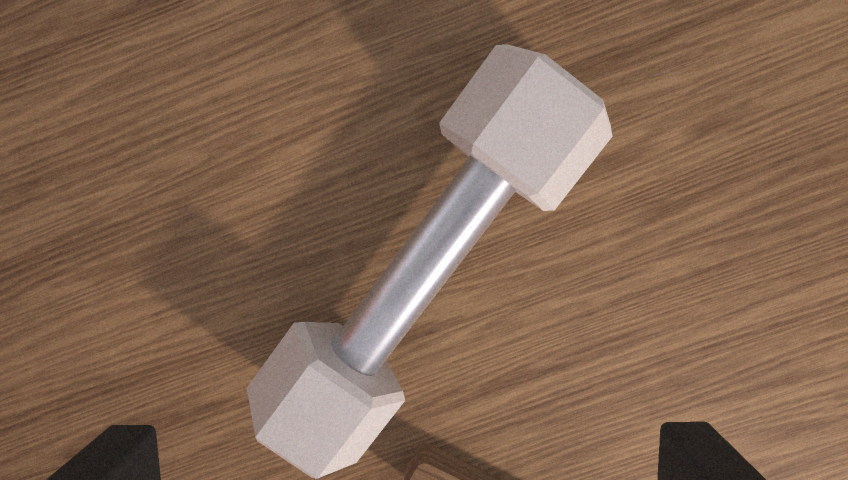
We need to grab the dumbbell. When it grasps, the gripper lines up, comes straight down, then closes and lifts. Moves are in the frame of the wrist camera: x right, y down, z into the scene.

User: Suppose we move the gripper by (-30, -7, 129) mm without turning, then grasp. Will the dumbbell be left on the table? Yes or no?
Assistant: Yes

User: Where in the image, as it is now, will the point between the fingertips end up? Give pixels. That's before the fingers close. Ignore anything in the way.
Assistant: (346, 323)

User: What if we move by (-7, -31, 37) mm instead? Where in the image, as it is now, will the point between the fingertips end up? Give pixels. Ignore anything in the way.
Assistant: (383, 288)

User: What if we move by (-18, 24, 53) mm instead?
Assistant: (349, 473)

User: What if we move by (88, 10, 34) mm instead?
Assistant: (760, 451)

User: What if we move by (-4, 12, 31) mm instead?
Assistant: (396, 460)

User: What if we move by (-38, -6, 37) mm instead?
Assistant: (264, 382)
